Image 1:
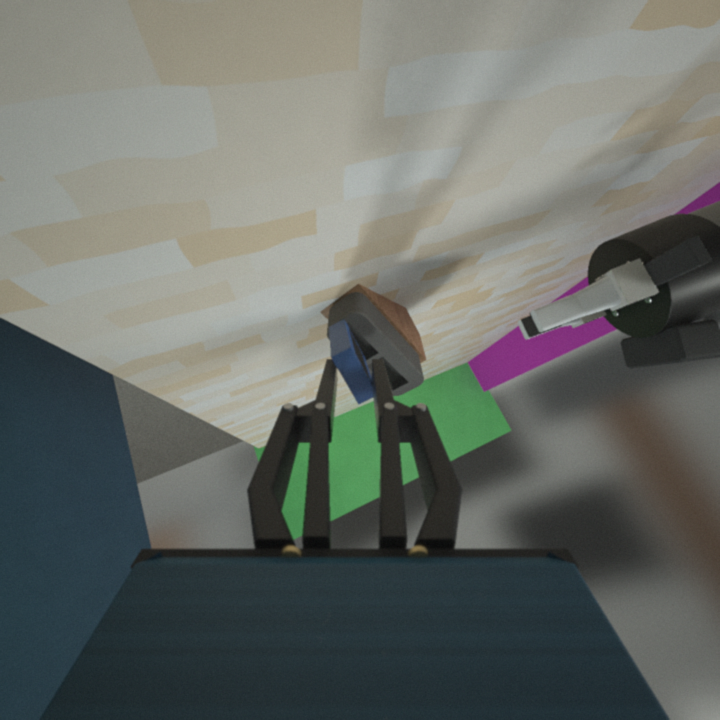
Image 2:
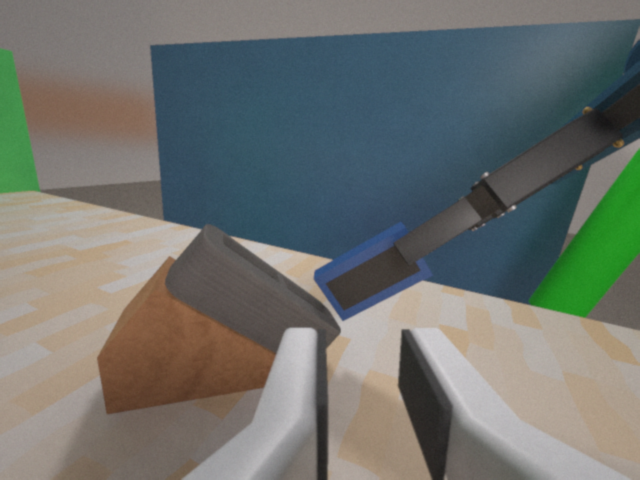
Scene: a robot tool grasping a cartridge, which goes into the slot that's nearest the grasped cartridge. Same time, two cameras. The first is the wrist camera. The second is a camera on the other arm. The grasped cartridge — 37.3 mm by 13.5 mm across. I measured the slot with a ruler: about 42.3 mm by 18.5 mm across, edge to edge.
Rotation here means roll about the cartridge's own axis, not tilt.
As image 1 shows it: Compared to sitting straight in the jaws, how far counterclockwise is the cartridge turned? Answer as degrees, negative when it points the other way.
27
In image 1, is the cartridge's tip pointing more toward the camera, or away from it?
Away
